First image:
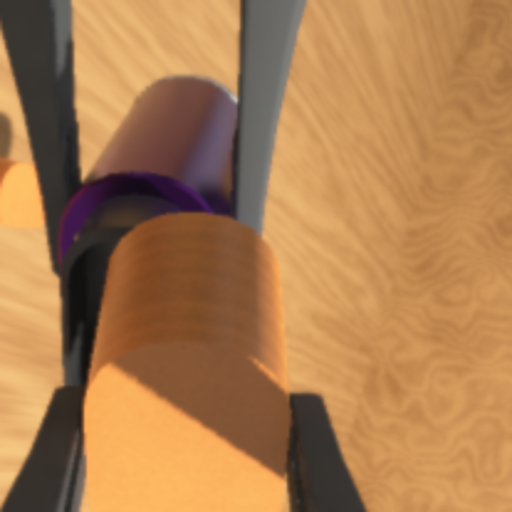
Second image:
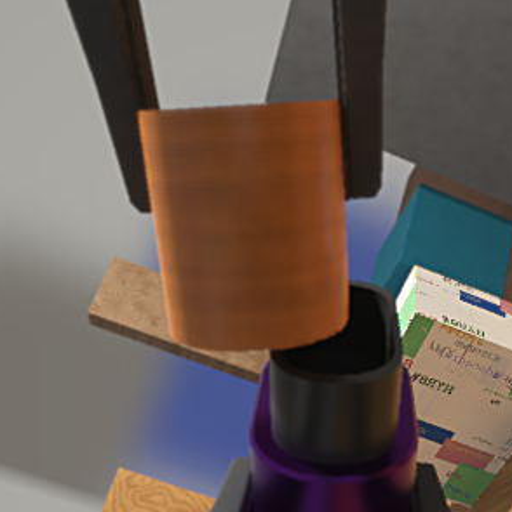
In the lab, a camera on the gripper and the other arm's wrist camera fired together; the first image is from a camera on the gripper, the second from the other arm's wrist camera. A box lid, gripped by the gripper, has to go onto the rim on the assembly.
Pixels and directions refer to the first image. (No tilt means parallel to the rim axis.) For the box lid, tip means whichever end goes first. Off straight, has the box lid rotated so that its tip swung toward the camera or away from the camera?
Toward the camera
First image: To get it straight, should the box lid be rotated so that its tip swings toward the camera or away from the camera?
Away from the camera
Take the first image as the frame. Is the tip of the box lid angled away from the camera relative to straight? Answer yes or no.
no
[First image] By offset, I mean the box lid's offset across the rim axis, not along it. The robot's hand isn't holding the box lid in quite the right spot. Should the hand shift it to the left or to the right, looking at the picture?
It should shift it to the left.
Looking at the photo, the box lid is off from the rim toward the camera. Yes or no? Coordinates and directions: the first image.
Yes
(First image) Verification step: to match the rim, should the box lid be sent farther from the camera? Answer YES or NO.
YES
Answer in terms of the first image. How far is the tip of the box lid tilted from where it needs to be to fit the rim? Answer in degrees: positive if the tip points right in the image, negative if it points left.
-7°
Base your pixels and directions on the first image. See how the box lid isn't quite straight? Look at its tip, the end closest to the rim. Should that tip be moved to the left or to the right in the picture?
Right
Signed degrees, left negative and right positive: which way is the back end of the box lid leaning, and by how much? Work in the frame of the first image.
+7°
